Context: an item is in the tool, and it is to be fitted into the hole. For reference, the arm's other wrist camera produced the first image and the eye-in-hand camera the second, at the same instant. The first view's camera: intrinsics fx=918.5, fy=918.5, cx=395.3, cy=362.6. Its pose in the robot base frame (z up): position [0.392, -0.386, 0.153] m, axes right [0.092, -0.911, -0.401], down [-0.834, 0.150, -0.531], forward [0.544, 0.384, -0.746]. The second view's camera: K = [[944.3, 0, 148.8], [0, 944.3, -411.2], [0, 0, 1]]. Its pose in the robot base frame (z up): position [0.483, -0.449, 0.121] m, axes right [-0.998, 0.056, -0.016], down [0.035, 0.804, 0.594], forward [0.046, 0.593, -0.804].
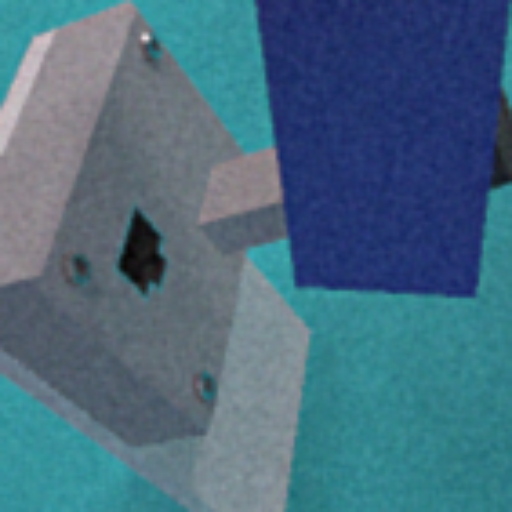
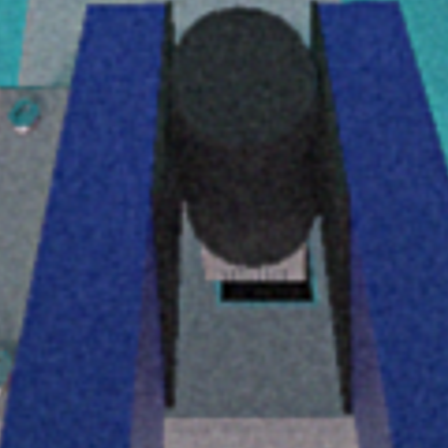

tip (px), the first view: (216, 210)
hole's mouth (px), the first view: (140, 251)
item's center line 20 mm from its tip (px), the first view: (342, 174)
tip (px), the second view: (253, 248)
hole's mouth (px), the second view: (265, 270)
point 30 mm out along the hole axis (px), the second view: (261, 171)
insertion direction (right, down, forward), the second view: [0.09, 0.80, 0.59]
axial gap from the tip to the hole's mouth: 14.9 mm
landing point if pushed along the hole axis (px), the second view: (256, 293)
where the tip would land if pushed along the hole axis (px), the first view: (132, 234)
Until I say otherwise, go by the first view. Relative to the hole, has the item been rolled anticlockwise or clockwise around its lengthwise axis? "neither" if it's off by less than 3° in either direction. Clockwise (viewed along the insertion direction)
neither
